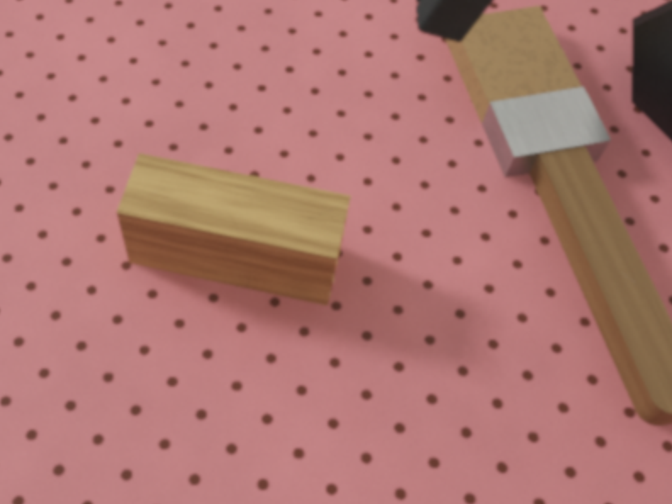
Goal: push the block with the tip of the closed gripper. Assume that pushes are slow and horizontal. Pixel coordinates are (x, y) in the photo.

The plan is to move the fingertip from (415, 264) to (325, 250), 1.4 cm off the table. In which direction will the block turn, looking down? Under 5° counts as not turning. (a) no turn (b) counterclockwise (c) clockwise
a
